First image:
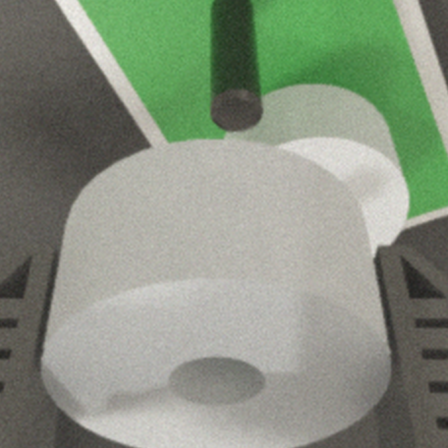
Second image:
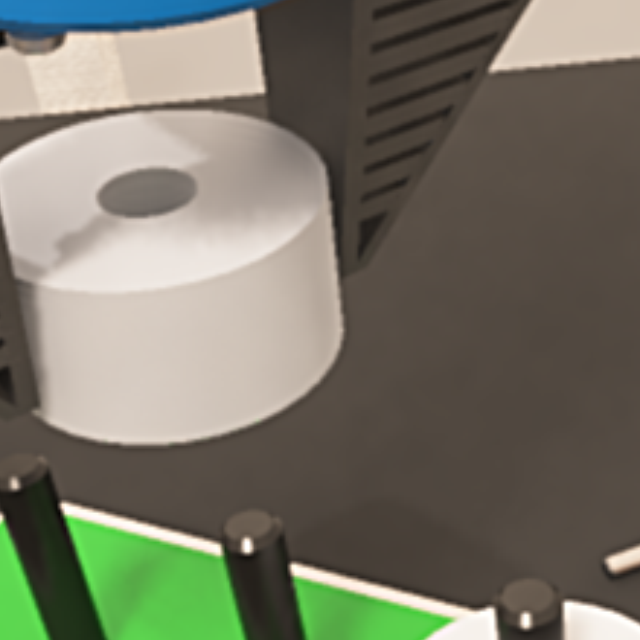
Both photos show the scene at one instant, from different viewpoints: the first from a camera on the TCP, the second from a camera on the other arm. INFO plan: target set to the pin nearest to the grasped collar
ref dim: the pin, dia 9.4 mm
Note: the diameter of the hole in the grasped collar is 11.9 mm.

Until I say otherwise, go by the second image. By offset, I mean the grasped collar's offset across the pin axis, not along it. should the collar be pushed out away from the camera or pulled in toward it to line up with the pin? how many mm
pushed out away from the camera, 1.7 mm
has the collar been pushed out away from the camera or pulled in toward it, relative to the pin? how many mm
pulled in toward the camera, 1.7 mm
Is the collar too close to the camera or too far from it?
Too close
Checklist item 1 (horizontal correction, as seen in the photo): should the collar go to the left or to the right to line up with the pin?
Right
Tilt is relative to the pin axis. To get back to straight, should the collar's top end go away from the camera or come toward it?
Away
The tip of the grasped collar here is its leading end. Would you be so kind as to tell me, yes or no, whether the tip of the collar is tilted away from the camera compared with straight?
Yes
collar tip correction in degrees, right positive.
2.3
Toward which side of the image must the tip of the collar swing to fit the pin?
Right
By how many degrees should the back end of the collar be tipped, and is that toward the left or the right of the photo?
2.3°, toward the left.
